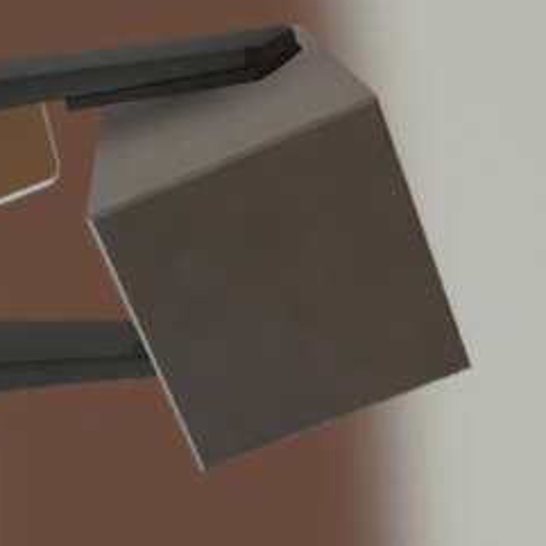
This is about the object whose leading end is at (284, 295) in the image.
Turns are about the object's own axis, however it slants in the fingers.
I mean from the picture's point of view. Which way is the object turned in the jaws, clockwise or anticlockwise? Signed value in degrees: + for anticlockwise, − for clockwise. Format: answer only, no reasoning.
9

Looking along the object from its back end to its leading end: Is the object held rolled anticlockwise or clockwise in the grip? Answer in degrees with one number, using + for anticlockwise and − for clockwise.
-9
